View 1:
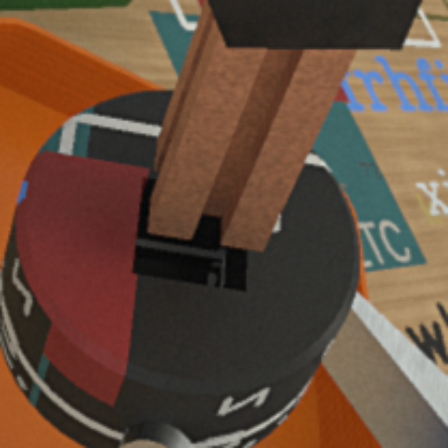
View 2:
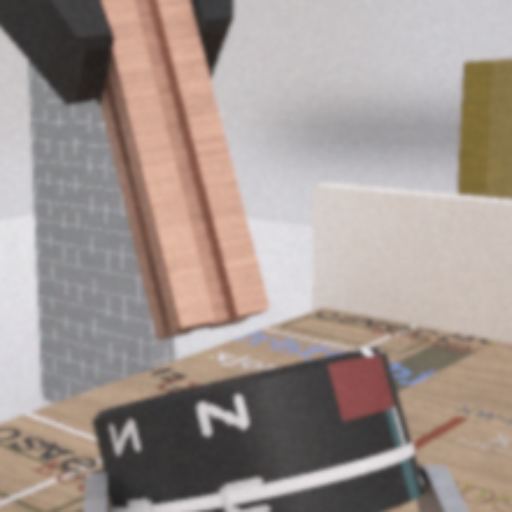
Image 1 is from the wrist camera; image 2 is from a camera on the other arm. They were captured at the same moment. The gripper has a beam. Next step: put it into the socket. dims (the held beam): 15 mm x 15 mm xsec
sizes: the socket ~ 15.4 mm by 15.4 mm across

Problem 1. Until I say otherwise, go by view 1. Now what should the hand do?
It's lined up and straight, so push it straight in.
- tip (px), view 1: (209, 193)
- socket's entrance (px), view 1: (193, 233)
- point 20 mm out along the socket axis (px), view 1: (228, 145)
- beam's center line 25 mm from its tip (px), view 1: (257, 73)
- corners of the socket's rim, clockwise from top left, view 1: (142, 176), (250, 195), (245, 291), (131, 273)
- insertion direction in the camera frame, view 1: [-0.28, 0.69, 0.67]
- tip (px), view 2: (211, 325)
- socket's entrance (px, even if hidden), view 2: (226, 382)
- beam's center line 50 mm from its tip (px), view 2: (141, 43)
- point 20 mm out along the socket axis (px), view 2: (196, 263)
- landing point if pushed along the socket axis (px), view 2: (226, 382)
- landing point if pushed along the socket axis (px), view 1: (193, 233)
